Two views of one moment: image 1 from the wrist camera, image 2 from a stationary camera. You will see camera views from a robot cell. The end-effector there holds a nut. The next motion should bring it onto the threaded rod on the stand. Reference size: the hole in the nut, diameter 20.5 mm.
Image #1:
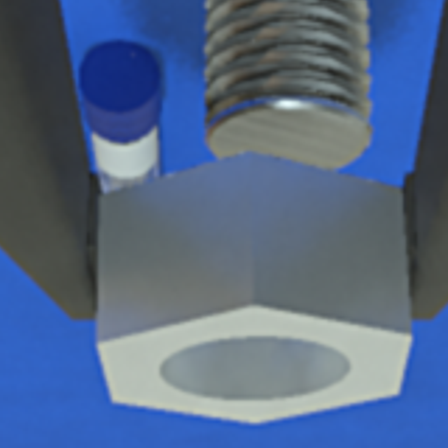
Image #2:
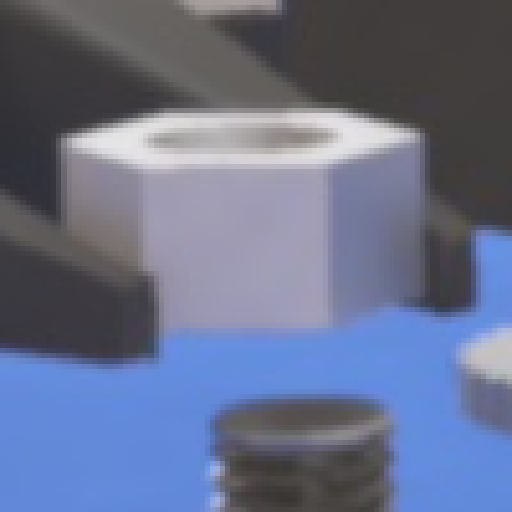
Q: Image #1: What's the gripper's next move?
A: Shift the nut 4.2 mm right and 3.5 mm away from the camera. Then push it straight on.
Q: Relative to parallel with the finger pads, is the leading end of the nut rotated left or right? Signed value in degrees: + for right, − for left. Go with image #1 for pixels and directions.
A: -1
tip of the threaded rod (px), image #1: (287, 144)
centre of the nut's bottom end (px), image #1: (251, 225)
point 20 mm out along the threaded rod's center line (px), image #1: (289, 306)
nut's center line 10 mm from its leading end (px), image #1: (253, 309)
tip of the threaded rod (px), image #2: (300, 413)
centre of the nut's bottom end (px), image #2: (245, 301)
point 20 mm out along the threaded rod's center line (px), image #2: (294, 223)
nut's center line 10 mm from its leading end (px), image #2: (243, 205)
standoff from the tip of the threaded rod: 11.8 mm
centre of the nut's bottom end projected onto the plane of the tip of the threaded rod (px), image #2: (249, 412)
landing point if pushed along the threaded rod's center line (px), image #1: (251, 130)
